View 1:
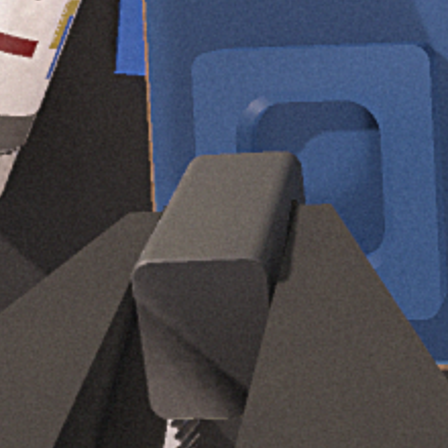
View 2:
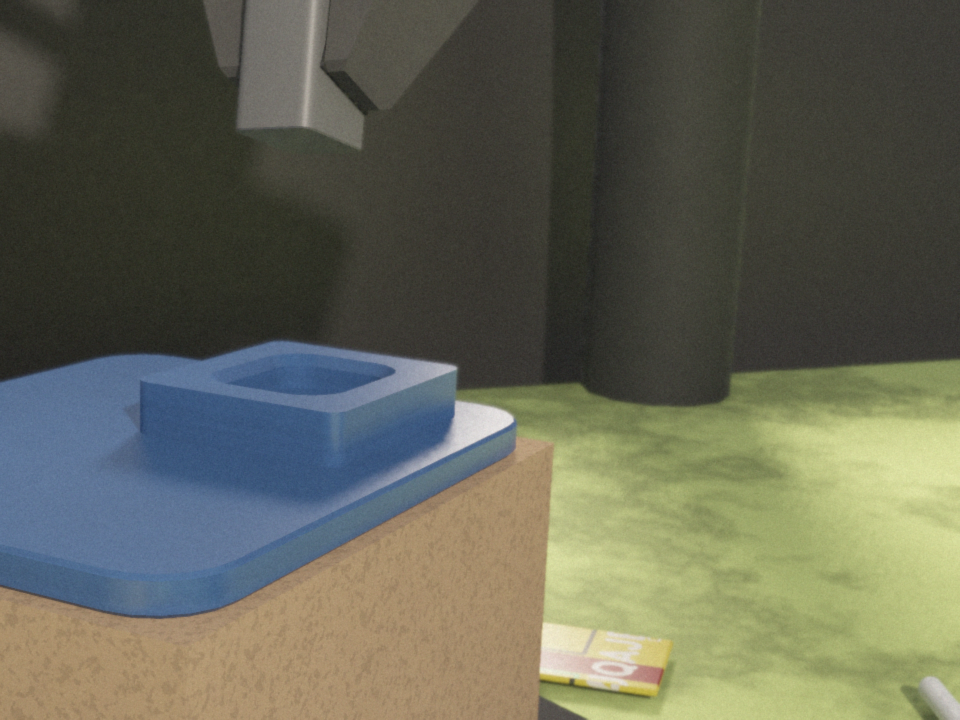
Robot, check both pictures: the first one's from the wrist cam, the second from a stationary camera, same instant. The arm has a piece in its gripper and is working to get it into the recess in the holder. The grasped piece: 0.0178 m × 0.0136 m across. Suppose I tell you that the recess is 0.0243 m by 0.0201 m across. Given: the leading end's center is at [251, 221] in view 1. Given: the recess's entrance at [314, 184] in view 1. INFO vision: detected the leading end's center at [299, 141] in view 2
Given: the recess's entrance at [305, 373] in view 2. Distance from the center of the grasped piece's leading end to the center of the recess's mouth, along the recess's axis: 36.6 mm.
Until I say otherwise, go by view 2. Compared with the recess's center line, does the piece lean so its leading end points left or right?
Left
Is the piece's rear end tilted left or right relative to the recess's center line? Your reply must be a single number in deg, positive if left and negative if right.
-3
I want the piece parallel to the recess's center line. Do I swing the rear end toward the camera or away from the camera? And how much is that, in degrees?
15° toward
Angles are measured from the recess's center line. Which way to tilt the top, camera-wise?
Toward the camera.
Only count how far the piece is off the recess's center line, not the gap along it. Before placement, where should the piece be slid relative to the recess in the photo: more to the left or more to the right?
It should be slid more to the right.
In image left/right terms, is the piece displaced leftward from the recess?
Yes
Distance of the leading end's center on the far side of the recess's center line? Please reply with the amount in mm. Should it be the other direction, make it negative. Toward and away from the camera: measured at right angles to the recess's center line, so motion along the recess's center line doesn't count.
-1
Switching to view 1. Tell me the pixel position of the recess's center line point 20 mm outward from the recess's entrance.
[280, 210]
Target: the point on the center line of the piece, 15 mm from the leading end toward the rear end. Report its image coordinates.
[228, 283]
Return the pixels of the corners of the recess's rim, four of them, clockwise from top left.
[245, 104], [376, 100], [384, 265], [252, 266]
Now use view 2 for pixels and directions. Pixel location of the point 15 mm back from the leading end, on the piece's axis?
[306, 45]
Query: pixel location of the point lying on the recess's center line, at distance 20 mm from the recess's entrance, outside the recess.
[308, 248]
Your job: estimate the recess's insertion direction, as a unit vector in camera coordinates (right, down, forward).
[-0.05, 0.98, 0.20]
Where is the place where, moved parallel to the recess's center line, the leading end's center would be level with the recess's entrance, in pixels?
[294, 374]
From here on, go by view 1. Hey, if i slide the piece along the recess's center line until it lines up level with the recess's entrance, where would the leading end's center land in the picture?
[319, 171]
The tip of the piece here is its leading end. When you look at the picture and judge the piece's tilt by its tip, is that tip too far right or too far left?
The tip is too far left.
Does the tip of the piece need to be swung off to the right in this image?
Yes.
